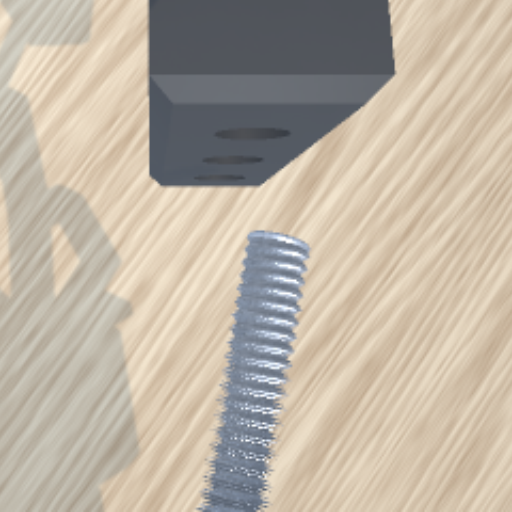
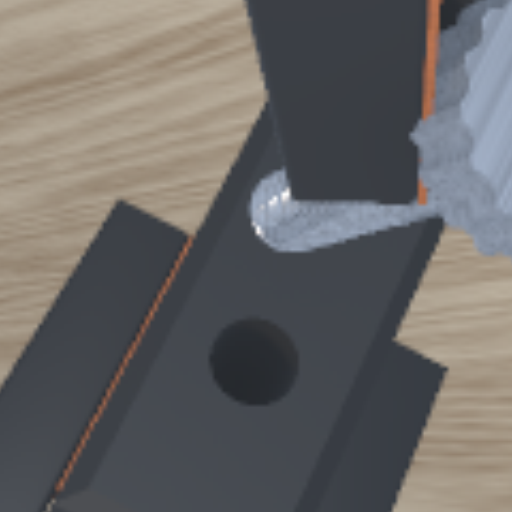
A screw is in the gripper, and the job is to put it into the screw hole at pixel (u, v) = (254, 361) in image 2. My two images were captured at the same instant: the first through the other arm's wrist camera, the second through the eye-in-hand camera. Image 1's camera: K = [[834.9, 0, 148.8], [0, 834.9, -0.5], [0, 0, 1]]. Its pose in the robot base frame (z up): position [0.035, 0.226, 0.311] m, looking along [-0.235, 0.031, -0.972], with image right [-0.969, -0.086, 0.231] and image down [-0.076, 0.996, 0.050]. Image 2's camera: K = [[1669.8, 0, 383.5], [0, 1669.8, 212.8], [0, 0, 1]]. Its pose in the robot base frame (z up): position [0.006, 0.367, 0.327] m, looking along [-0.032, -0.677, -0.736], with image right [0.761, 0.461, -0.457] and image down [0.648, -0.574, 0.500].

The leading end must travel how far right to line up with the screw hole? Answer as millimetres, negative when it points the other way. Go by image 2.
-0.5

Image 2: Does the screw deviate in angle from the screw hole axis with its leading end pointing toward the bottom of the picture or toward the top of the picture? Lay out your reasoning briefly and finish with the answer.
Leading end at x=287, y=211
30 mm back along its center line: x=428, y=165
If it were straight, that would be at x=373, y=70
The difference has a component of 81.5 px toward the bottom of the picture
At about 11.65 px/mm, that's 81.5 / 11.65 = 7.0 mm
Its rear end leans asin(7.0 / 30) = 13° that way, so its leading end points toward the top of the picture
So: Up

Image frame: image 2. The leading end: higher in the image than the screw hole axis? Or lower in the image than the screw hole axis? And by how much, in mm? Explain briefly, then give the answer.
Leading end at x=287, y=211, screw hole at x=254, y=361
Gap along the axis ≈ 11.3 mm
Pushed straight in, it lands at x=262, y=253
Its miss has a component of 109.1 px toward the top of the picture
Scale that way ≈ 9.63 px/mm
Offset = 109.1 / 9.63 = 11.3 mm
So: Higher, 11.3 mm

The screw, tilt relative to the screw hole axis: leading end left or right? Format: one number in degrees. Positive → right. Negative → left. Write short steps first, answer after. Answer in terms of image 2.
Leading end at x=287, y=211
30 mm back along its center line: x=428, y=165
If it were straight, that would be at x=373, y=70
The difference has a component of 59.6 px right
At about 12.46 px/mm, that's 59.6 / 12.46 = 4.8 mm
Its rear end leans asin(4.8 / 30) = 9° that way, so its leading end points left
So: -9
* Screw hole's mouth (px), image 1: x=252, y=134
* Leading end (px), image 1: x=278, y=239
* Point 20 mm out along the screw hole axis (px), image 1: x=259, y=320
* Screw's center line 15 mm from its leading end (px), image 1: x=256, y=369
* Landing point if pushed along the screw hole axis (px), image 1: x=274, y=147
